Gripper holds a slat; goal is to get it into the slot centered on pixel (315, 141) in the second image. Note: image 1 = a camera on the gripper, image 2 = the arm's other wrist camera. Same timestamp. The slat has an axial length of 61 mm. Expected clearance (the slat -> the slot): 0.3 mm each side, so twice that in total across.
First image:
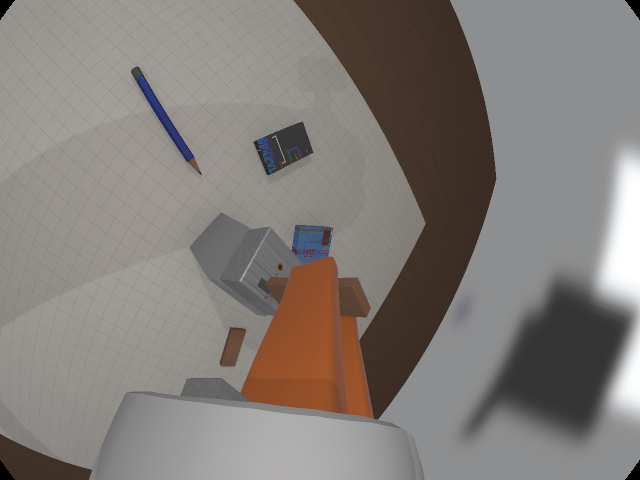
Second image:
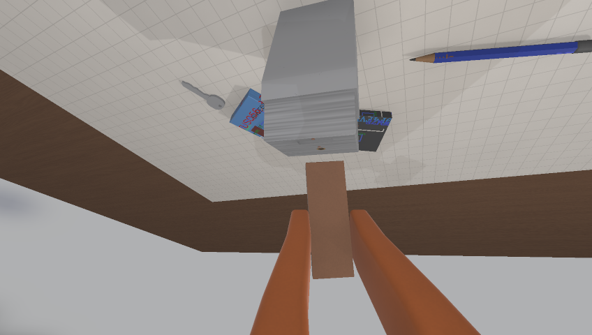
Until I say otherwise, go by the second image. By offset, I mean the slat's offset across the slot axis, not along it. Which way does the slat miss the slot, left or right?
right
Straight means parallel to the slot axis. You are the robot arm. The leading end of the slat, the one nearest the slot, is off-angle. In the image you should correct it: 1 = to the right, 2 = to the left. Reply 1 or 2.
1
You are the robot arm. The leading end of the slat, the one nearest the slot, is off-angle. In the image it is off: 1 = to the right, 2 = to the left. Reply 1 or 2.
2
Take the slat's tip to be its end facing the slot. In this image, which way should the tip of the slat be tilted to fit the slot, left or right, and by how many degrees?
Right, 3 degrees
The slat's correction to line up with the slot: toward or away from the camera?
Away
